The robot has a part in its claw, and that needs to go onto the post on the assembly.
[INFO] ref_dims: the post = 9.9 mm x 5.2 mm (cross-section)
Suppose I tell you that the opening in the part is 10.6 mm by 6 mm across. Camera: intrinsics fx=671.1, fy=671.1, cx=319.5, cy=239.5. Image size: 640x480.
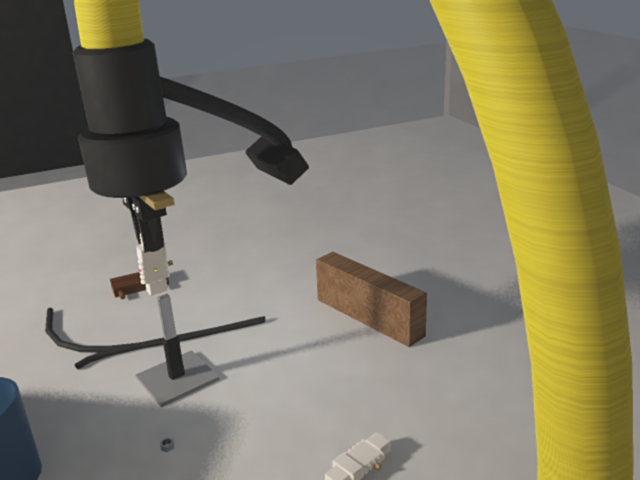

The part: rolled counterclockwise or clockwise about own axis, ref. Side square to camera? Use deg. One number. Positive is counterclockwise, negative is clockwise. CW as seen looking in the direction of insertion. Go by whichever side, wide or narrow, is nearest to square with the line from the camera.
17
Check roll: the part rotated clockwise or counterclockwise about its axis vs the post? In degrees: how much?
4° clockwise
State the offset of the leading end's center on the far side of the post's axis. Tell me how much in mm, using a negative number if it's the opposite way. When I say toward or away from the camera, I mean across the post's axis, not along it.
-1.4
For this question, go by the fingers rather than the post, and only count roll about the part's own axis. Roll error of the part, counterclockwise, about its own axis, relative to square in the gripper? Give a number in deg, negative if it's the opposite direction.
0
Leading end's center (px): (157, 290)
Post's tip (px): (163, 295)
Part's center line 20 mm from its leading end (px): (154, 269)
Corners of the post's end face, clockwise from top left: (157, 296), (166, 293), (168, 294), (159, 298)
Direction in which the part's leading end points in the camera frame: [-0.01, 0.87, 0.50]
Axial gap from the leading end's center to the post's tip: 6.5 mm
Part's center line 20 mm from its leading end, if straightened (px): (153, 269)
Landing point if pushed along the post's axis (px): (158, 297)
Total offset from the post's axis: 4.4 mm
